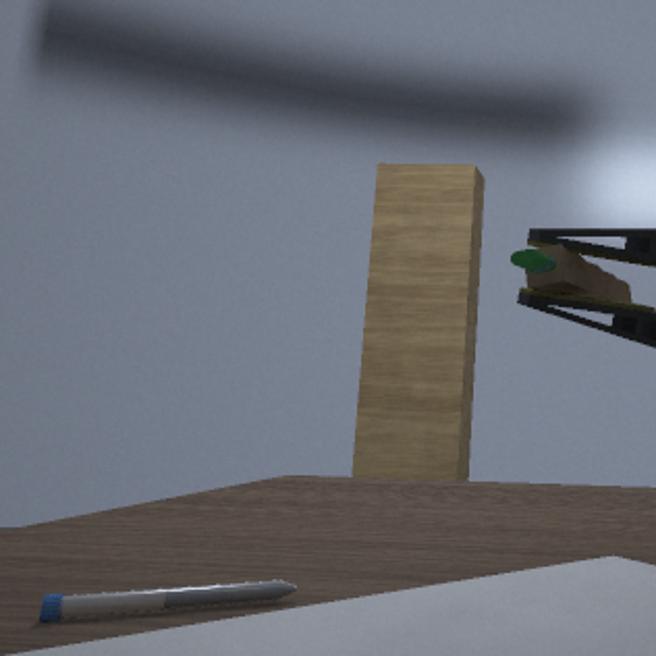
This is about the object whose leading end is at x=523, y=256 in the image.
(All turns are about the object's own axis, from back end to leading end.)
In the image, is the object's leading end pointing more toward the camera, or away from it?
Toward
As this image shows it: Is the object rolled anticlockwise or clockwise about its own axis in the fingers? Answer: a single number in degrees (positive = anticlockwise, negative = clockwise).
19
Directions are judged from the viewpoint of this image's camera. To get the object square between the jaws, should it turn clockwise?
Yes
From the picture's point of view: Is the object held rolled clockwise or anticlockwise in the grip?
Anticlockwise
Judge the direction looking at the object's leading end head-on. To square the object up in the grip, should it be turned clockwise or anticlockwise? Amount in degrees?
Clockwise, 19°
